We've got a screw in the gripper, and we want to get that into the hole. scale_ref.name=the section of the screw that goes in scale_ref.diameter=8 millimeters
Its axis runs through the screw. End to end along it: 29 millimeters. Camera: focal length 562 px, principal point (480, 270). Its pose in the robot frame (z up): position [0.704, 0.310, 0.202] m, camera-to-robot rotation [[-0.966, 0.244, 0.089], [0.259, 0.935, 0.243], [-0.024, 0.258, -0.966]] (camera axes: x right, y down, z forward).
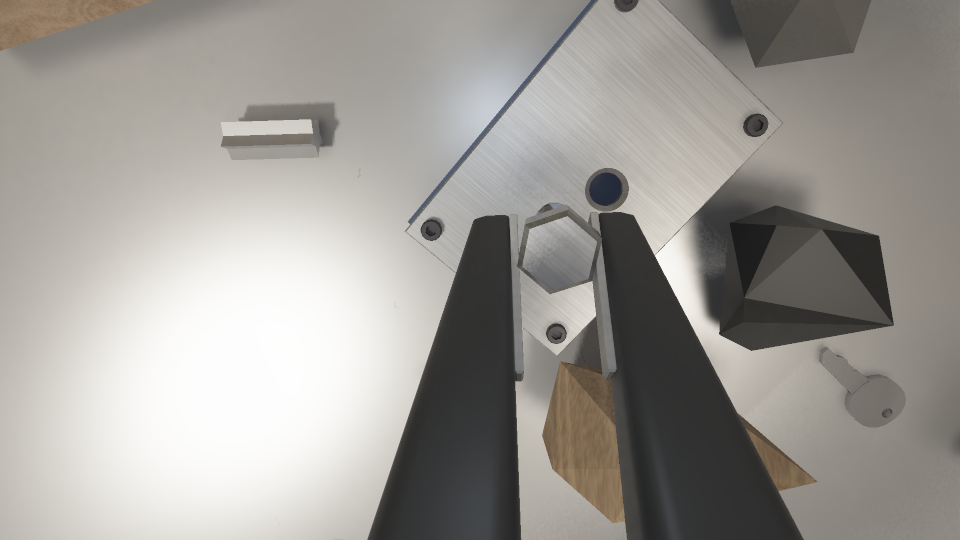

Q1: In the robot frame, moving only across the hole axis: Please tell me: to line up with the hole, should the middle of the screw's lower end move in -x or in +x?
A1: -x
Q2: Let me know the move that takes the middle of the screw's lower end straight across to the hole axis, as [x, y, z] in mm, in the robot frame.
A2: [-18.2, 2.9, 0.0]
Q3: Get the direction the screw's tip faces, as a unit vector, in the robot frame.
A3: [-0.07, 0.01, -1.00]
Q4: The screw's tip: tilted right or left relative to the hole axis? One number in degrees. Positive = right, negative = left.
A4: 4
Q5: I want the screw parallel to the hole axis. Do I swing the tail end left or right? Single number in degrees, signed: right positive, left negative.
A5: 4
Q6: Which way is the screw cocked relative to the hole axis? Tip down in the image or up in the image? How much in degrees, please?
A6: 1° up
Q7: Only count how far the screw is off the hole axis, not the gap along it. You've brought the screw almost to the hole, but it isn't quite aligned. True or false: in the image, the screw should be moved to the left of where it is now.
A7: False
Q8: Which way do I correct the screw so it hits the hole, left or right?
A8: right
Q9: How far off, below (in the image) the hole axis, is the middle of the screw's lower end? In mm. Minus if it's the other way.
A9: 2
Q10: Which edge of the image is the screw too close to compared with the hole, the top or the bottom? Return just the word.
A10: bottom
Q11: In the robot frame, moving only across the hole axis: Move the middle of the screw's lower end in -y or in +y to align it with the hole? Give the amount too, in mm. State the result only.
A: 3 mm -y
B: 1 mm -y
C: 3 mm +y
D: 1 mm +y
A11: C
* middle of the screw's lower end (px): (553, 220)
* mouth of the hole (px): (606, 190)
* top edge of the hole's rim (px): (607, 173)
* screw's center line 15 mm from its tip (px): (556, 235)
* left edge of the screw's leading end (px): (535, 220)
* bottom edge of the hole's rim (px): (605, 206)
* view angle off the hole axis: 13°
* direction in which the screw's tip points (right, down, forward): [0.10, -0.27, 0.96]
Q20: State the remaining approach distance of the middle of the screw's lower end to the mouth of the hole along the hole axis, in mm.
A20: Can't tell exactly from nearly end-on: probably 27 to 44 mm. A side view would help.
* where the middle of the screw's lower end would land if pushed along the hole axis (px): (539, 196)
